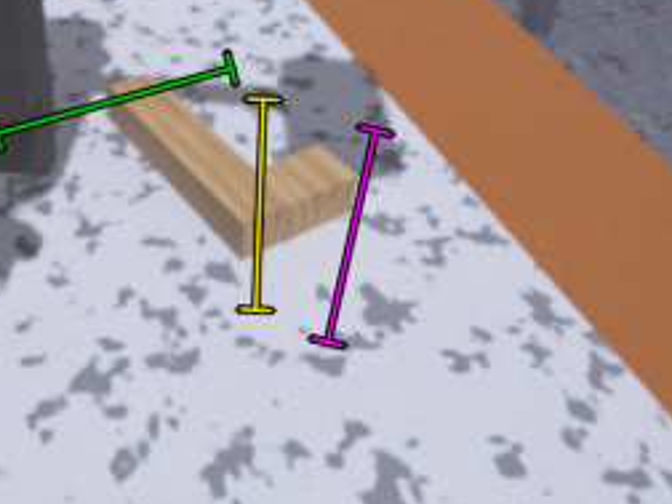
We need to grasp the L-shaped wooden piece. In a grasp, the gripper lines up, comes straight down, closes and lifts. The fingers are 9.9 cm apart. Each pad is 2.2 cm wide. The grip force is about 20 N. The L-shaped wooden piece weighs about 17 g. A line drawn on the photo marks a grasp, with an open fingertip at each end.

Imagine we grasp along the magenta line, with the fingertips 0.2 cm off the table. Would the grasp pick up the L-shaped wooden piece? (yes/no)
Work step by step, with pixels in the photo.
Open fingertips: (327, 342) and (375, 130)
Way in: clear.
The fingers overlap it by 1.2 cm from their tips.
They meet a corner or a slope.
That's too steep for friction to hold.
Answer: no
